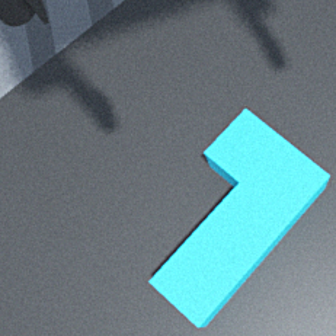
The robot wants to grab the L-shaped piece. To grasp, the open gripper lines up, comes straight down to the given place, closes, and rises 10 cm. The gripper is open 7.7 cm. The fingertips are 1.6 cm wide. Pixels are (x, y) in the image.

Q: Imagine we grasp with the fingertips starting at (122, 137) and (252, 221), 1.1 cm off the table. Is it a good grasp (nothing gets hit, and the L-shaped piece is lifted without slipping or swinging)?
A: No
